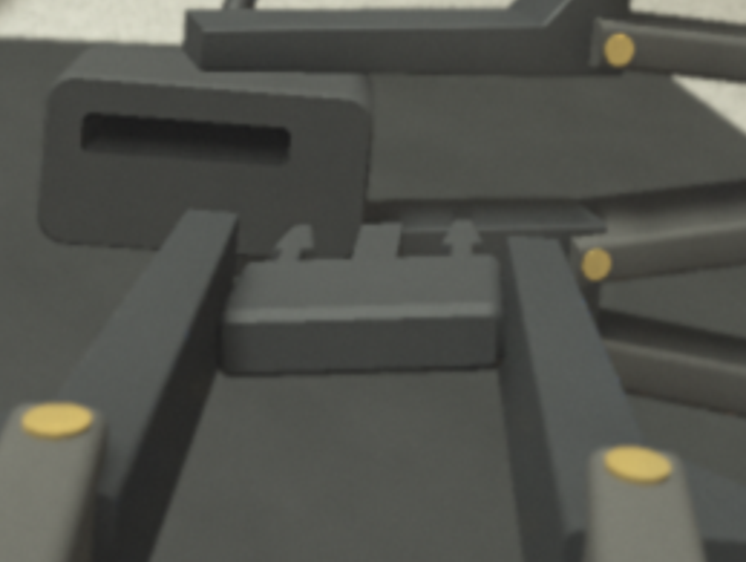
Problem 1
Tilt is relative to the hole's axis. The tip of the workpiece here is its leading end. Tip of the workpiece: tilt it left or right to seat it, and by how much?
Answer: Left by 5°

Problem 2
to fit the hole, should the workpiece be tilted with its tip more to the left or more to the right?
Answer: left

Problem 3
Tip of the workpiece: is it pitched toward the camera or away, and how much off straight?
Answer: Away, 2°

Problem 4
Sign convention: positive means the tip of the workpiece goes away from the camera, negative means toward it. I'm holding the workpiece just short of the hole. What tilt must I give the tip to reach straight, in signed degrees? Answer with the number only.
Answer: -2

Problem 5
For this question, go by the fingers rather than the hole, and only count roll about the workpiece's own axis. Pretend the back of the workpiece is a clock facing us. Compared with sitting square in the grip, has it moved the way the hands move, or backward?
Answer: It has moved backward, 7°.

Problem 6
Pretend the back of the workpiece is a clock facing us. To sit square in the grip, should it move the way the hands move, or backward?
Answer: It should move the way the hands move, 7°.

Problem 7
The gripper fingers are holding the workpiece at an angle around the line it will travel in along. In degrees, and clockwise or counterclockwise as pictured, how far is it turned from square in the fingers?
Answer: 7 degrees, counterclockwise

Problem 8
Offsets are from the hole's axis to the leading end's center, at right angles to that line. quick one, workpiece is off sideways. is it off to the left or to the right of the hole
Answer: to the right

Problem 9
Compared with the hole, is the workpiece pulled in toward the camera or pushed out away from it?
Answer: Pushed out

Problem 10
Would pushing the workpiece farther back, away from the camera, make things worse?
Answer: Yes

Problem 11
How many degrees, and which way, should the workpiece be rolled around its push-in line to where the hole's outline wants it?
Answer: 7° clockwise.

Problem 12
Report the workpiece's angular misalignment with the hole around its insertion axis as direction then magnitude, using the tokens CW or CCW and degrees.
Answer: CCW 7

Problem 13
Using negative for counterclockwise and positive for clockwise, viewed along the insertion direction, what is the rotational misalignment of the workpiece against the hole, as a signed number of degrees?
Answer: -7°
